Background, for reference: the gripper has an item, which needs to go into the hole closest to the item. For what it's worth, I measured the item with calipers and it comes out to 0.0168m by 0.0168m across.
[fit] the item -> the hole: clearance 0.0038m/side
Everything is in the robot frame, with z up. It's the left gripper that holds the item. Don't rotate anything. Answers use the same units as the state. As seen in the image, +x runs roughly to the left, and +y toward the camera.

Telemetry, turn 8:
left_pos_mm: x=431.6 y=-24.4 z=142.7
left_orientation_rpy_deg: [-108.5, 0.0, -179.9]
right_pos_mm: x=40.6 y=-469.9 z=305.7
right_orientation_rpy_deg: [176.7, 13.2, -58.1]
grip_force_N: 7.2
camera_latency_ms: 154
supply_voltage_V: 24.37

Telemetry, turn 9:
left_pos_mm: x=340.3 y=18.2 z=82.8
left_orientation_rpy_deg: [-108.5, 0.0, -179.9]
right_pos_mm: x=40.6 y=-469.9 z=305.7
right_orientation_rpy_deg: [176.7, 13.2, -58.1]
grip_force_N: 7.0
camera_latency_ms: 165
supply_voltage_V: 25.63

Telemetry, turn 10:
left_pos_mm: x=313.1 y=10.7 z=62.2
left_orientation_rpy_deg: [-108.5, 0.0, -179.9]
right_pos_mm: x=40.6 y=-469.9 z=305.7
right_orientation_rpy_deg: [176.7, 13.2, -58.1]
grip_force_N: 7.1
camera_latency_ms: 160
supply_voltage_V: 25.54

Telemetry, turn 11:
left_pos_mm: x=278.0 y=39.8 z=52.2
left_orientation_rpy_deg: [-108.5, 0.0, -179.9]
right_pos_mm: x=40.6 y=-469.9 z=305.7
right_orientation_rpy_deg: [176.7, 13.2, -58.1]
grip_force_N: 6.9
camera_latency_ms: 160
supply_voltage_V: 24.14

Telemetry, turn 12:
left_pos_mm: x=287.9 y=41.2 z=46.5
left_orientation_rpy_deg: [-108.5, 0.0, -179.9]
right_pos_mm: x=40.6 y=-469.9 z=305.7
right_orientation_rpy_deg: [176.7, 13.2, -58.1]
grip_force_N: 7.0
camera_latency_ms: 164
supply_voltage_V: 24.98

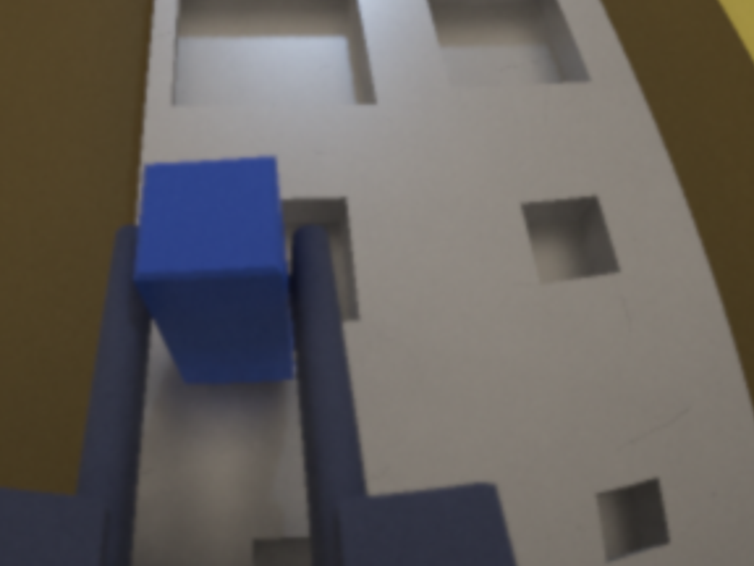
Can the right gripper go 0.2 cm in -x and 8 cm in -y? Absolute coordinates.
x=38.6 y=-549.9 z=305.7
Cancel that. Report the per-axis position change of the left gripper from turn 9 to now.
x=-52.4 y=23.0 z=-36.3
